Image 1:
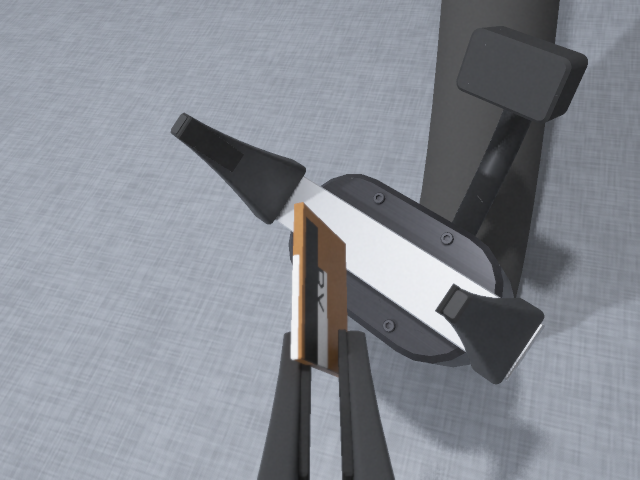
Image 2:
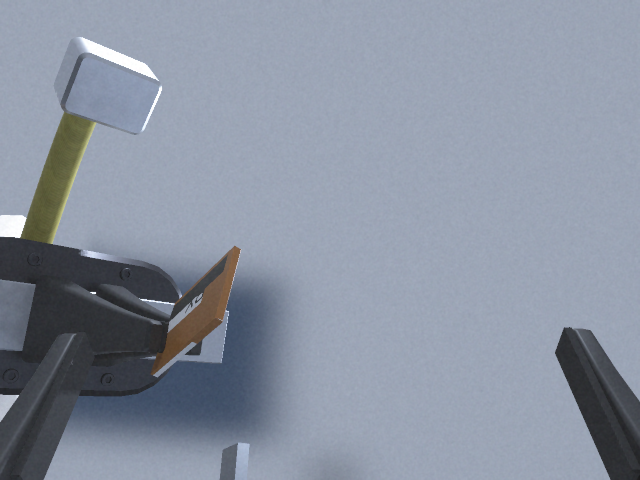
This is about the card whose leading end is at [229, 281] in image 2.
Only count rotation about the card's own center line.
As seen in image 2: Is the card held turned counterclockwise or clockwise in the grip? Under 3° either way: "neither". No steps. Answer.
Clockwise

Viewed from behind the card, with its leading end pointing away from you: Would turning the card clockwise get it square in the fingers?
Yes

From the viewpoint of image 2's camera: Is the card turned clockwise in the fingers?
Yes

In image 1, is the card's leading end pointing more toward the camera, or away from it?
Away
